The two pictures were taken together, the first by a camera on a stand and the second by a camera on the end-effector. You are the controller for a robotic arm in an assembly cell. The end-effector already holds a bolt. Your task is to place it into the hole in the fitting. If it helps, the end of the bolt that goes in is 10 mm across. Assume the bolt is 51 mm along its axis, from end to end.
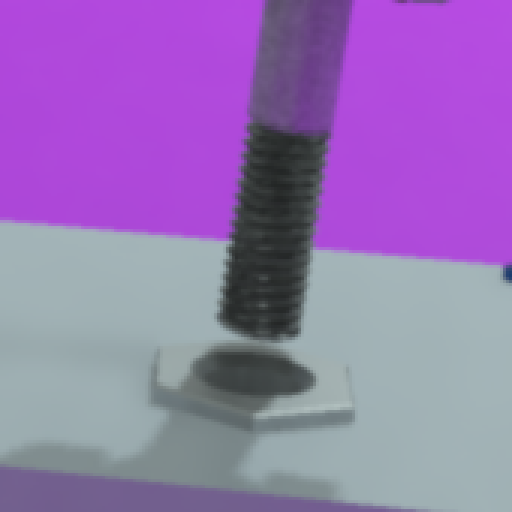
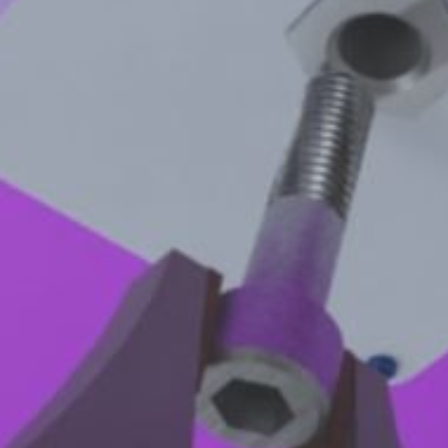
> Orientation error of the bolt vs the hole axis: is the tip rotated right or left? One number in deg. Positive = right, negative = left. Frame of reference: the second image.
4
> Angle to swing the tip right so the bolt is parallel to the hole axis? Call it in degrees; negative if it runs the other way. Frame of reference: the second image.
-4
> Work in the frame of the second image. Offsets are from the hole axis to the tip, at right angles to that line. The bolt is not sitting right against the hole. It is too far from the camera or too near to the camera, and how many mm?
Too far from the camera, by 6 mm.
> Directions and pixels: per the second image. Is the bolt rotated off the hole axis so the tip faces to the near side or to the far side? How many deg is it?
Far side, 3°
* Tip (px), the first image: x=257, y=327
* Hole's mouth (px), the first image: x=252, y=373
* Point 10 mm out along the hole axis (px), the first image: x=258, y=285
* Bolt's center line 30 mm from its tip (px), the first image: x=297, y=71
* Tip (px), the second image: x=338, y=99
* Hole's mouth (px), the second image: x=378, y=53
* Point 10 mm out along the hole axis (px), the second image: x=371, y=105
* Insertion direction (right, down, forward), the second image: [0.10, -0.60, 0.79]
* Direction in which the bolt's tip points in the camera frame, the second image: [0.16, -0.55, 0.82]
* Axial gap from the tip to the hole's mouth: 3 mm
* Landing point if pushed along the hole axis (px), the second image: x=341, y=85
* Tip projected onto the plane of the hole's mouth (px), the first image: x=256, y=351
